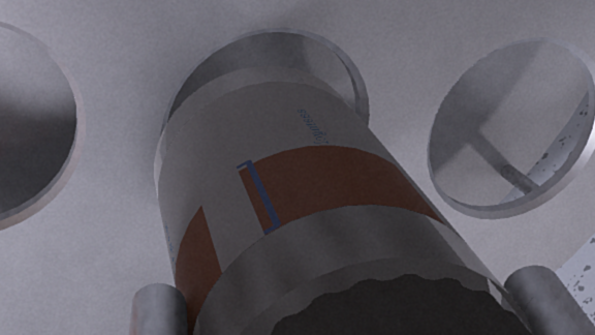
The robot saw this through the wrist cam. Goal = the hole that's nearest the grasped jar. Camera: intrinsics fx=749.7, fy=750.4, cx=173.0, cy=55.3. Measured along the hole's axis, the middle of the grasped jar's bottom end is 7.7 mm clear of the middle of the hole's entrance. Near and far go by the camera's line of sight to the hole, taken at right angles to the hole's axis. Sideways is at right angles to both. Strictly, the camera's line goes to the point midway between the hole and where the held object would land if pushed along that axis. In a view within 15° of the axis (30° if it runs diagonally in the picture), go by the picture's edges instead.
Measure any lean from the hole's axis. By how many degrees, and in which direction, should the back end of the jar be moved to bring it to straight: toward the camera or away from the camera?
4°, away from the camera

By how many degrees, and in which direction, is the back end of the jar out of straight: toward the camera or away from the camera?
4°, toward the camera

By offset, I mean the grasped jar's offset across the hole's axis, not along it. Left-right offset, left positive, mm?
6.2 mm

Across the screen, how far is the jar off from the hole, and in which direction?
6.2 mm to the left

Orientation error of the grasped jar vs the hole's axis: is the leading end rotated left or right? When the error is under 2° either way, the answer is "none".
Right

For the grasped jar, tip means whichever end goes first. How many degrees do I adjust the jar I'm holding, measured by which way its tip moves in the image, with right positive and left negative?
-5°

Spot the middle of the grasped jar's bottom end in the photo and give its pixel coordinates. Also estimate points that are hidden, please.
(257, 161)

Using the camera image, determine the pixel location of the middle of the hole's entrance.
(267, 132)

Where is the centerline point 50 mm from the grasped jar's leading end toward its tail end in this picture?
(321, 293)

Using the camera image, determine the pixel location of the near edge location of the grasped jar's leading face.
(205, 89)

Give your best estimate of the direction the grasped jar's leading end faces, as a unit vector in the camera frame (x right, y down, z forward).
[-0.12, -0.34, 0.93]

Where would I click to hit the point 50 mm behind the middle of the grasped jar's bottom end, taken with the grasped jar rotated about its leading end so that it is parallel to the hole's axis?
(348, 292)

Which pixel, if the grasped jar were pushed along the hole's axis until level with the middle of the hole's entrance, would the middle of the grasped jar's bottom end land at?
(247, 146)
